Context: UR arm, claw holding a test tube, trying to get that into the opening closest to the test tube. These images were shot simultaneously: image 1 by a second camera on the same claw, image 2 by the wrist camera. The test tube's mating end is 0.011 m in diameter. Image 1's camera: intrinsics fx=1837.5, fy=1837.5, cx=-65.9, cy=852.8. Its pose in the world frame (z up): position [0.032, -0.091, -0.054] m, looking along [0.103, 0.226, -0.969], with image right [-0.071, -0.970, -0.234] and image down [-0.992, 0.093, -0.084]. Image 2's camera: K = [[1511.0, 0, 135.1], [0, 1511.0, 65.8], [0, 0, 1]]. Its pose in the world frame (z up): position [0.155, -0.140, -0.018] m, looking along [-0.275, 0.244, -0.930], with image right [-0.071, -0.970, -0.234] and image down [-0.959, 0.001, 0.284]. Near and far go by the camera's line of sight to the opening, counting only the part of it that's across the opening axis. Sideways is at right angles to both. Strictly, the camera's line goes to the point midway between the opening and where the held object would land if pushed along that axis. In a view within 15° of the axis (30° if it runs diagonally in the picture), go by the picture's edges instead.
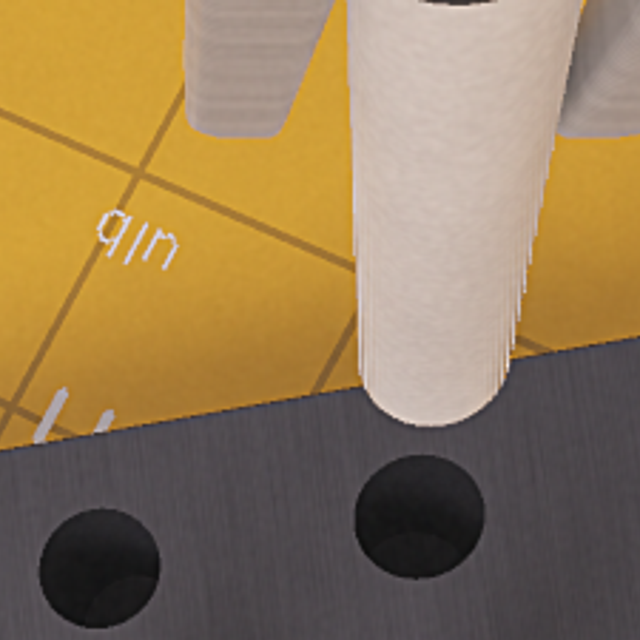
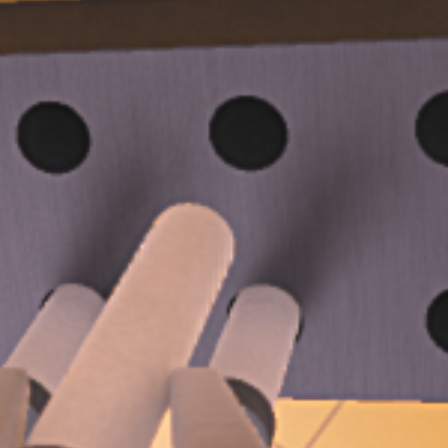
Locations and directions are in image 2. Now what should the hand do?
Shift the test tube 0.5 mm further from the camera. Then guide it straight in.
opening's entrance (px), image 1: (418, 516)
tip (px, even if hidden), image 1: (433, 358)
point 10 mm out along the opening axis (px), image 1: (421, 488)
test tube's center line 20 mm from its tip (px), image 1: (442, 250)
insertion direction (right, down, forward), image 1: [0.23, 0.08, 0.97]
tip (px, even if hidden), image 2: (193, 240)
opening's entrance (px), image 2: (248, 133)
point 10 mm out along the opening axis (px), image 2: (237, 155)
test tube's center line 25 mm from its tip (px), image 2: (149, 328)
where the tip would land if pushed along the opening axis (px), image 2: (249, 130)
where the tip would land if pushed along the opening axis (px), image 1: (420, 511)
